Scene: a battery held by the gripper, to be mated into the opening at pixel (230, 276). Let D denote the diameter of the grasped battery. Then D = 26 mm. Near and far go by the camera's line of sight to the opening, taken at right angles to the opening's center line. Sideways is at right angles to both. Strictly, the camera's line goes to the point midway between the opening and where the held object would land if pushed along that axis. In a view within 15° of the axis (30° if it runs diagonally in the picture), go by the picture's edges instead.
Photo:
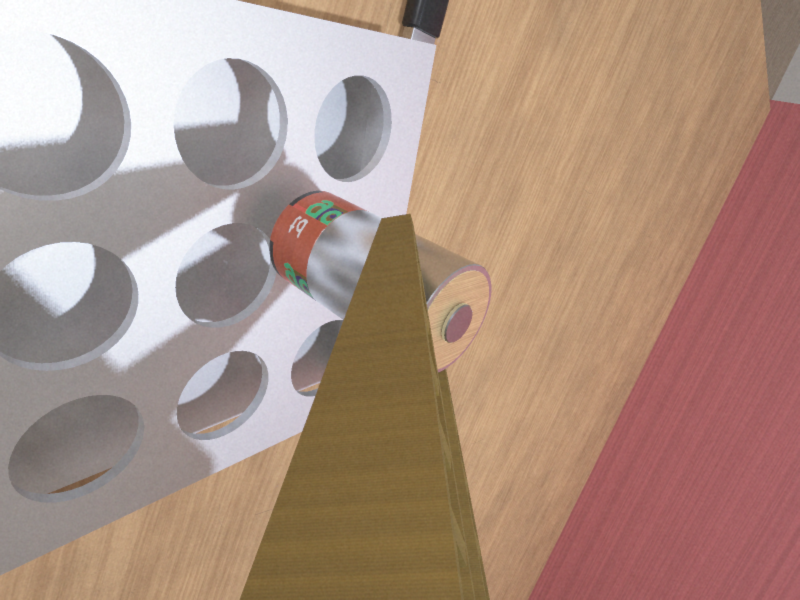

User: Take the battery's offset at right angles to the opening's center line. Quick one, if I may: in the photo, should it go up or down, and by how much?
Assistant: Down, 19.7 mm
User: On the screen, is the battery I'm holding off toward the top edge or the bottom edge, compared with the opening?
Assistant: top
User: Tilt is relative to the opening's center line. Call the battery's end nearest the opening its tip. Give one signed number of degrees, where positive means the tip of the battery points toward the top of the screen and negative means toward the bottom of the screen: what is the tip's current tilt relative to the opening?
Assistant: 2
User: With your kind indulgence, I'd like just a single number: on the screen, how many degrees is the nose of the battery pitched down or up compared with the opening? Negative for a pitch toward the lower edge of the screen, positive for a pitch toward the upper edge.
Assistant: +2°
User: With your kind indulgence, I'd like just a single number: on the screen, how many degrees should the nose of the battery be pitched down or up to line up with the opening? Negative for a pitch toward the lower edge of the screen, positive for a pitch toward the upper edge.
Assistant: -2°
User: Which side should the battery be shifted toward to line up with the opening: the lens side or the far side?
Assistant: the lens side
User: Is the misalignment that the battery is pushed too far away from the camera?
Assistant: Yes
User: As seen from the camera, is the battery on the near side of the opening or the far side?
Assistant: far
